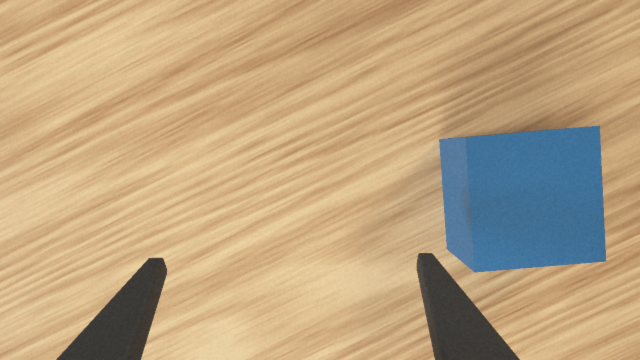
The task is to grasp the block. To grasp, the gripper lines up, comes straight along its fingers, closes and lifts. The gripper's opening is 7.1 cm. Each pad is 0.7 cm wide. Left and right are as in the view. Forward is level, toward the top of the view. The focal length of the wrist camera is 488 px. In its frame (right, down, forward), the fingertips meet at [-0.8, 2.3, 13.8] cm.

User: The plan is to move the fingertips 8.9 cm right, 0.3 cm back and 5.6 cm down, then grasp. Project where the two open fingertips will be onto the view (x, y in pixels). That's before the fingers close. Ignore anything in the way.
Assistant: [435, 238] and [615, 234]

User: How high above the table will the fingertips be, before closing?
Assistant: 2.2 cm

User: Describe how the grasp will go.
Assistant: It's held firmly, and lifts cleanly.

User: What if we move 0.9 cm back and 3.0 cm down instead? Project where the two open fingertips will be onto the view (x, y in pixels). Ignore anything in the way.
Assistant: [193, 268] and [400, 265]

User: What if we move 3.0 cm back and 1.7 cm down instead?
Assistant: [184, 344] and [405, 341]
